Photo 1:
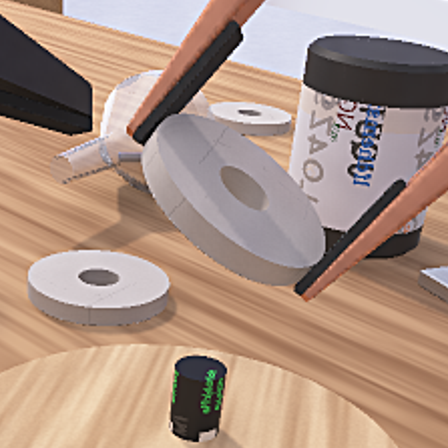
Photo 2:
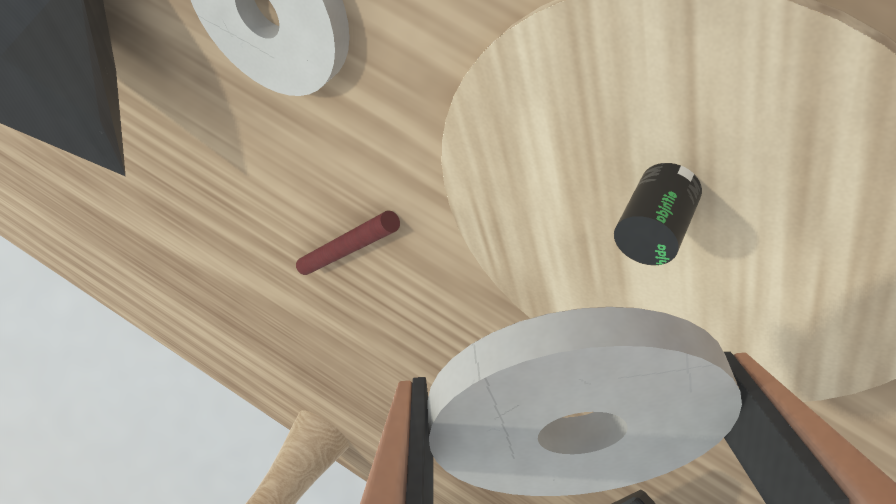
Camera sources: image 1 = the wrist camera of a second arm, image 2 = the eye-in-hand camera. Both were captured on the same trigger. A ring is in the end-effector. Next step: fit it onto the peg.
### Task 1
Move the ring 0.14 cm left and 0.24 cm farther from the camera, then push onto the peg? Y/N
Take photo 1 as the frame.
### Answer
No. That move goes the wrong way. Tilt the ring's tail end 30° left and 12° farther from the camera, pivoting on its leading end. Shift the ring 0.14 cm left and 0.24 cm closer to the camera. Then slide it straight on.
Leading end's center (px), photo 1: (227, 208)
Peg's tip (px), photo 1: (201, 367)
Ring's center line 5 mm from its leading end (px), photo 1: (242, 191)
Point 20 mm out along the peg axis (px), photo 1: (211, 285)
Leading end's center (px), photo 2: (574, 396)
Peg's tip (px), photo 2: (645, 241)
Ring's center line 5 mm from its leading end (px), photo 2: (581, 428)
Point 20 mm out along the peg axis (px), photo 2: (607, 323)
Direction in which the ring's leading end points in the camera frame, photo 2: [-0.05, -0.73, 0.68]
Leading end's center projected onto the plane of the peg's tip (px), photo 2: (651, 231)
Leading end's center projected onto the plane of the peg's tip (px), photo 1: (208, 363)
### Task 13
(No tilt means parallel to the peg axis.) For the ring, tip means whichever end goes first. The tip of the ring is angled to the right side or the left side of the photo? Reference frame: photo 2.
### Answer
It is angled to the left side.
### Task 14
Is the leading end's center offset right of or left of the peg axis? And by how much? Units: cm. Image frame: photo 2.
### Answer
0.02 cm right
